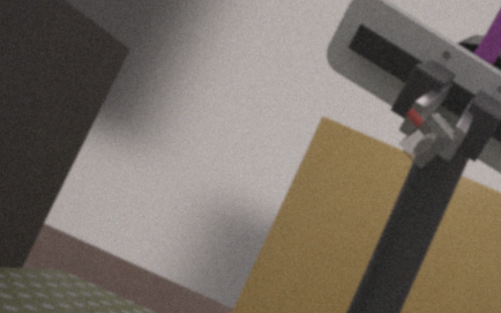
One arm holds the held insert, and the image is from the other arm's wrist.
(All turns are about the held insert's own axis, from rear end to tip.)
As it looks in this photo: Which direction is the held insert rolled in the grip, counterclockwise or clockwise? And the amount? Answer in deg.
Clockwise, 18°
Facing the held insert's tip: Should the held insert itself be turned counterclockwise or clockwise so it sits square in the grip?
Counterclockwise
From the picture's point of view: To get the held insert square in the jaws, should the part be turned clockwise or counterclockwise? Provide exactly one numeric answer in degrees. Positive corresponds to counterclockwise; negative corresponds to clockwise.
18
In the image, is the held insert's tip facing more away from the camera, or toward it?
Toward
